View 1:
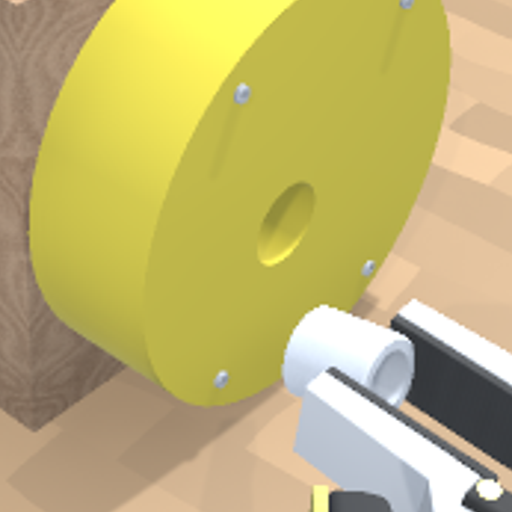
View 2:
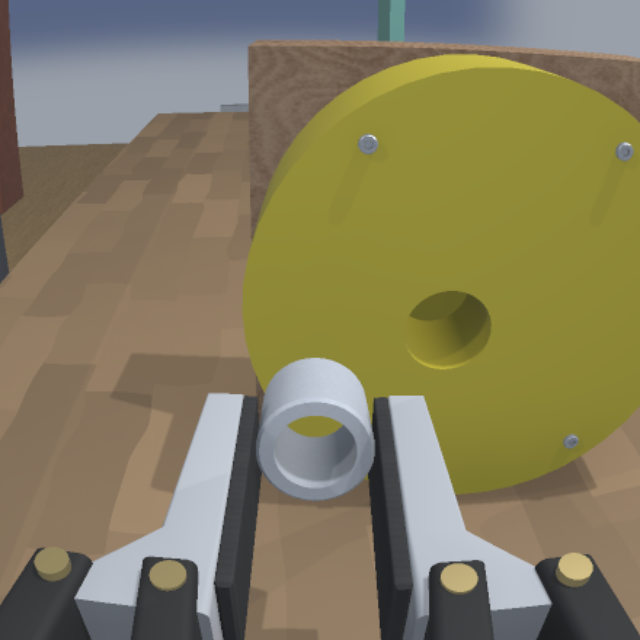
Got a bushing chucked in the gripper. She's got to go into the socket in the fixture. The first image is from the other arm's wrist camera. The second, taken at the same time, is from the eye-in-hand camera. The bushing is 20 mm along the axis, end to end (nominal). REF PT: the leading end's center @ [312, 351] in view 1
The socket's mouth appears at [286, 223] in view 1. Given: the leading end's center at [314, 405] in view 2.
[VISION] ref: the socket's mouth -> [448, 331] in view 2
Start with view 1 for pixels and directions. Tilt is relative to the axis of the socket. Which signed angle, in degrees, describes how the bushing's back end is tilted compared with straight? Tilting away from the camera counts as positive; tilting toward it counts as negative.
-7.3°
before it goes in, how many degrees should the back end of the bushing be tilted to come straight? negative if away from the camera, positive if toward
-7.3°
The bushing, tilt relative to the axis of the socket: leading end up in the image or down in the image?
down
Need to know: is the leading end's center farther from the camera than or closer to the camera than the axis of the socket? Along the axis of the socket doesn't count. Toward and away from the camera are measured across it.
closer
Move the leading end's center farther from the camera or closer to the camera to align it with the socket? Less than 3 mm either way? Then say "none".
farther
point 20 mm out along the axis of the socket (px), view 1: [354, 261]
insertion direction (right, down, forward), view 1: [-0.75, -0.48, 0.46]
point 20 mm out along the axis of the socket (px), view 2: [463, 374]
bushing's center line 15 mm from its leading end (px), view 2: [315, 440]
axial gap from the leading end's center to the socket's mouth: 32.7 mm
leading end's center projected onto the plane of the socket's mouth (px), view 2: [315, 327]
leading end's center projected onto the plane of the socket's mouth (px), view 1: [196, 281]
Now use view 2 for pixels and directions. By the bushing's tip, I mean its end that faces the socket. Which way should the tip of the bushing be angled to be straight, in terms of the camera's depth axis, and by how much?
Toward the camera, 10.5°
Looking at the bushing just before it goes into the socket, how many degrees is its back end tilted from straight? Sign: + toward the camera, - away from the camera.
+10.5°
